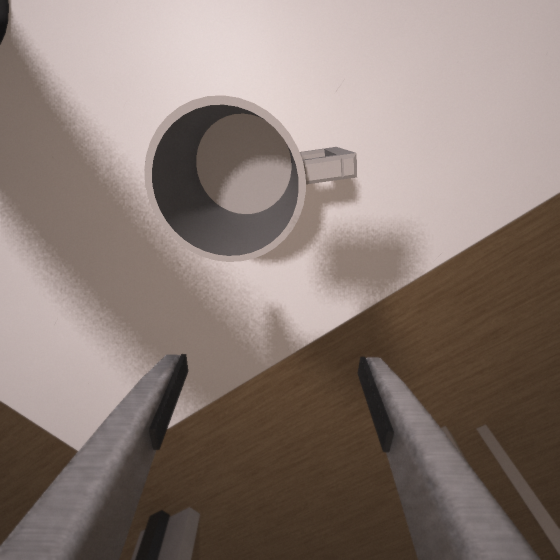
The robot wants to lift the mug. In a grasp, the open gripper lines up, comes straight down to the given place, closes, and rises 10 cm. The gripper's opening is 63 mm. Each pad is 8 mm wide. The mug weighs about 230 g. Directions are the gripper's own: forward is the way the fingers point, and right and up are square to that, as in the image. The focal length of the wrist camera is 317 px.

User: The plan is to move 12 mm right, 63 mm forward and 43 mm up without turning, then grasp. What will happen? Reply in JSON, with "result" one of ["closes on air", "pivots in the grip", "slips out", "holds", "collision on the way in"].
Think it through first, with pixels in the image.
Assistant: Open fingertips: (236, 206) and (365, 209)
Their height above the table: 98 mm
Way in: clear.
Between the pads: nothing. They close 3 mm short of it.
Answer: {"result": "closes on air"}

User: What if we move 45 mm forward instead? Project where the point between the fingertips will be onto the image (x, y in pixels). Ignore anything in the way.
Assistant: (274, 303)

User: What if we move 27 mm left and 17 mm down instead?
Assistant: (204, 396)
